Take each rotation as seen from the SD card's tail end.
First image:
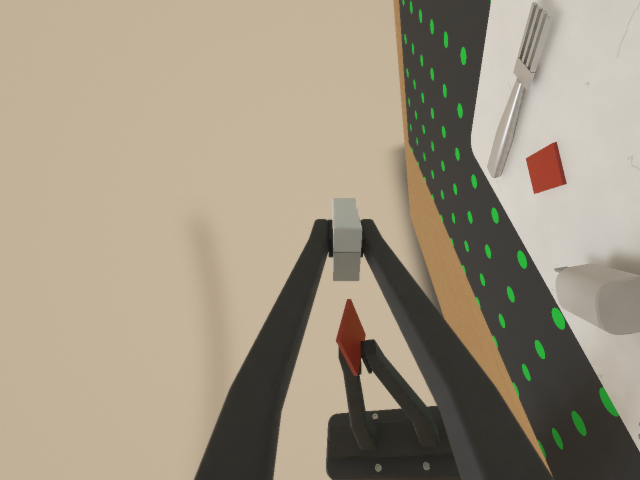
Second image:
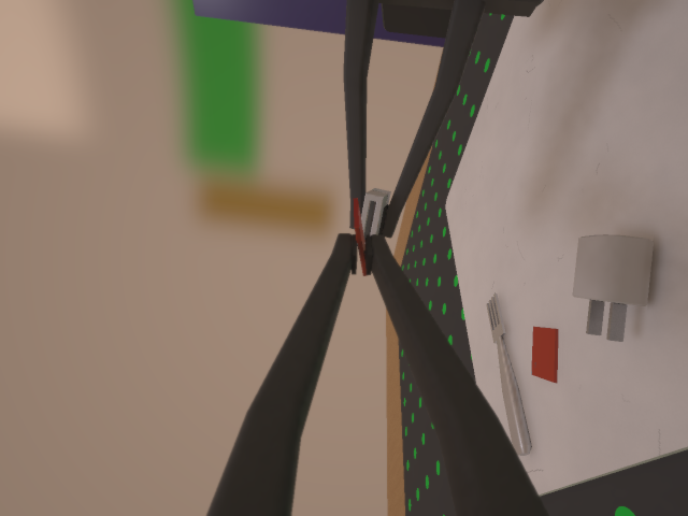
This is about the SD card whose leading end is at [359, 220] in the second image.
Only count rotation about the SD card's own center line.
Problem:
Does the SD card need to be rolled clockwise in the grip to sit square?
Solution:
Yes
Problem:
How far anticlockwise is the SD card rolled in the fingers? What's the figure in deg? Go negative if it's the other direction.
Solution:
13
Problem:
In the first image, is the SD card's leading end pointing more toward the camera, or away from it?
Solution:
Toward
